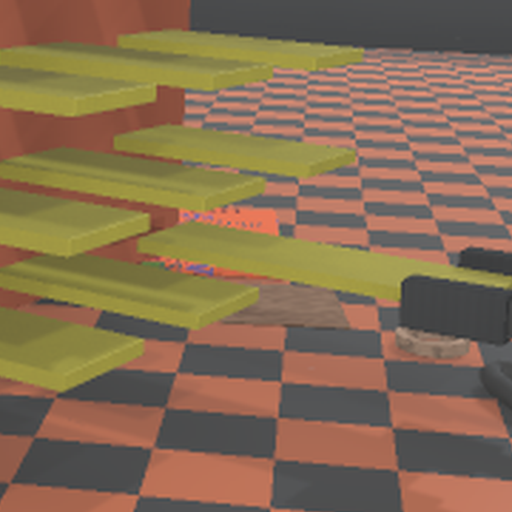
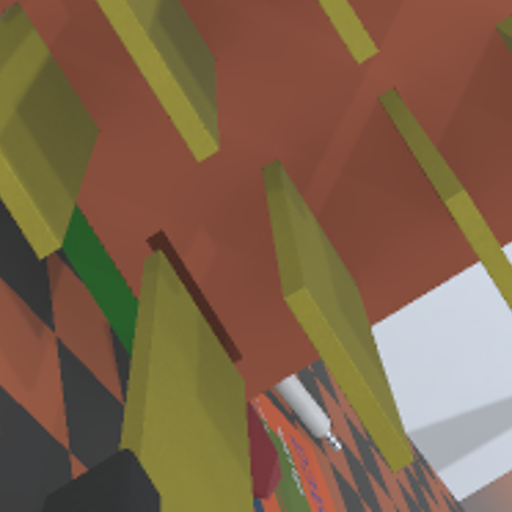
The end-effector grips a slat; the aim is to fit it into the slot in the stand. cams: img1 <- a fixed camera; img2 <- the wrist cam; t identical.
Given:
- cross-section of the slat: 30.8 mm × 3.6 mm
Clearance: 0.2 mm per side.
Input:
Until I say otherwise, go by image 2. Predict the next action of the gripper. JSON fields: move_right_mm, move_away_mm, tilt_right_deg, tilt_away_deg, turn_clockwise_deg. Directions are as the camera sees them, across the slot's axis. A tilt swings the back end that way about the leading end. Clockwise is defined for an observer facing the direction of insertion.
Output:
{"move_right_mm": -0.1, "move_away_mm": 0.0, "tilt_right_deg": 0, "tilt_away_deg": 0, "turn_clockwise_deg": 0}

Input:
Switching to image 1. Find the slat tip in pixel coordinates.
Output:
[164, 235]

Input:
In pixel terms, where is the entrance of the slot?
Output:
[138, 230]

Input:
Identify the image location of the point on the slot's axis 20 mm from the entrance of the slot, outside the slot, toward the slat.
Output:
[198, 242]

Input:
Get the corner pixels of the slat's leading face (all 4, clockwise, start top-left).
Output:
[137, 238], [191, 220], [190, 232], [136, 251]

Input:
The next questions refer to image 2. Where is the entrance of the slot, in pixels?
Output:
[194, 298]

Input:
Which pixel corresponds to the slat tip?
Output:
[194, 319]

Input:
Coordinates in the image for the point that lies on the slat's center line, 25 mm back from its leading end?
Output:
[193, 388]

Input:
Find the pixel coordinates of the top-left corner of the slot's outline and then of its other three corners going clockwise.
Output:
[145, 239], [162, 229], [243, 358], [226, 368]

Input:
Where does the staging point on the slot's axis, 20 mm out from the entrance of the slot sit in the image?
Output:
[193, 347]

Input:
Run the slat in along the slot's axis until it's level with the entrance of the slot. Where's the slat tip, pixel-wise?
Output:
[194, 298]

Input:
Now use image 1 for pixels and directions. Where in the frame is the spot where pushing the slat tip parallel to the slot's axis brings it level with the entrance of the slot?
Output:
[138, 230]
